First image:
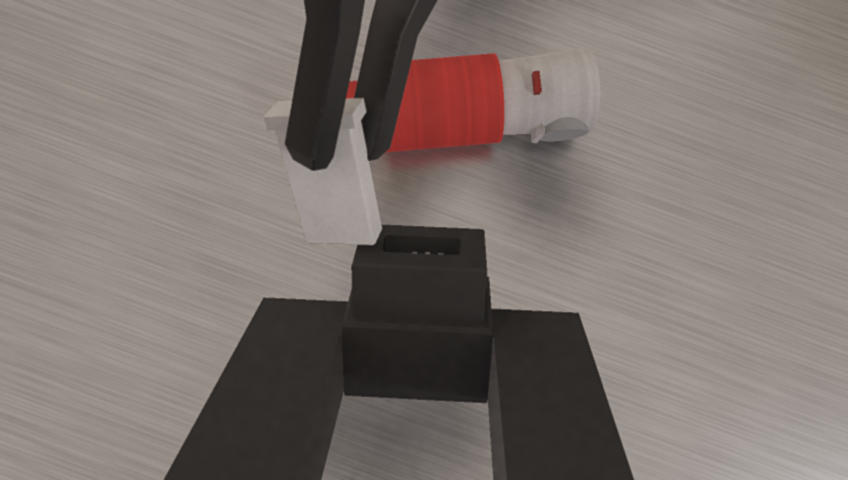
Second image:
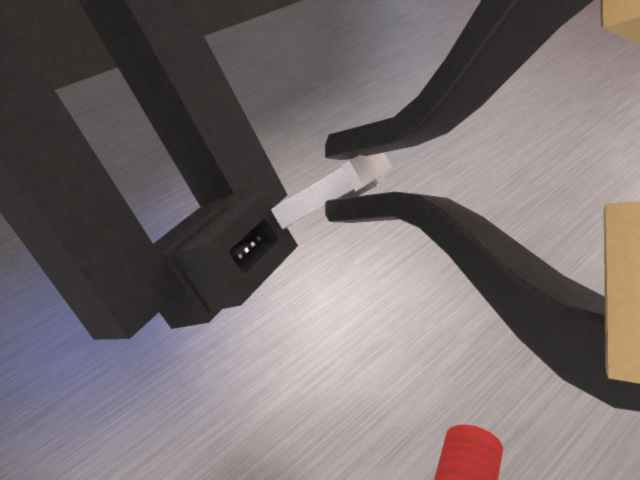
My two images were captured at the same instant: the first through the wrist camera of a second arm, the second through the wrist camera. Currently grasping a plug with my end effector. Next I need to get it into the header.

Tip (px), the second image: [290, 210]
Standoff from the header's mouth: 1.1 mm
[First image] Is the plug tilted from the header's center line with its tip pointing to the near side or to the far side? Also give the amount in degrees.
Far side, 6°
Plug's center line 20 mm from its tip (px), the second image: [367, 166]
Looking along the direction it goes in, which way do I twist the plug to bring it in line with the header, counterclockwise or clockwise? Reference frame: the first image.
Twist it 10° counterclockwise.
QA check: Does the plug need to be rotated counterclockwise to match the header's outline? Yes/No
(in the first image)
Yes
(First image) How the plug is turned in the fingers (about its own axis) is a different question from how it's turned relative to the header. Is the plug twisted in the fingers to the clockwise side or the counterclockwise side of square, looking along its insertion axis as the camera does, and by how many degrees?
the counterclockwise side, 24 degrees
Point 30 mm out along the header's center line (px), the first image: [426, 43]
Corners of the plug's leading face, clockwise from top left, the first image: [315, 227], [382, 228], [374, 246], [305, 244]
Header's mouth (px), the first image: [421, 244]
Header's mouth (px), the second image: [254, 245]
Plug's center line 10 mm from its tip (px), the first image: [330, 179]
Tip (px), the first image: [344, 236]
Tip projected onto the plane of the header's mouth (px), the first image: [344, 242]
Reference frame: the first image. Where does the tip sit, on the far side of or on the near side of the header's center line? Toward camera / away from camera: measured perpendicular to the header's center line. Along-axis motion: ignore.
Far side
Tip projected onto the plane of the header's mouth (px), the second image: [287, 212]
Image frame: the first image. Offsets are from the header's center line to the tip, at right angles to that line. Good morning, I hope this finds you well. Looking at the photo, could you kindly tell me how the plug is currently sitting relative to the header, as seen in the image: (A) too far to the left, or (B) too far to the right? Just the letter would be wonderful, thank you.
A
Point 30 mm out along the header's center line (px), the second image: [380, 208]
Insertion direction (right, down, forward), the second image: [-0.71, 0.19, 0.68]
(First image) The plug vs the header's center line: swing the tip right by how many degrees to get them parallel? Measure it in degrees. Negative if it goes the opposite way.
-9
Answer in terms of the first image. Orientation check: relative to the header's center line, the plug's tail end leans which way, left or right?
Left
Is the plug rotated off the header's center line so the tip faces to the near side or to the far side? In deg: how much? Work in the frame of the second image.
Near side, 6°
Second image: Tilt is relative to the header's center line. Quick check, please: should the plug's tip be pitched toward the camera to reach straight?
No
